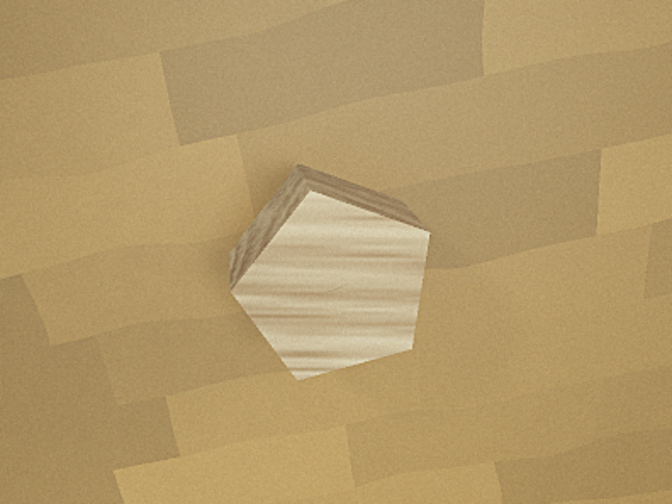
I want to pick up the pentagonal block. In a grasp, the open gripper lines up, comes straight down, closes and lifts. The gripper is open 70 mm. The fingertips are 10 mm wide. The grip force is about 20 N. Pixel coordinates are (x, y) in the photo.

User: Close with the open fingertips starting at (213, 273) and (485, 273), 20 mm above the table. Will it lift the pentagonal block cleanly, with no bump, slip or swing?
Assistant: Yes
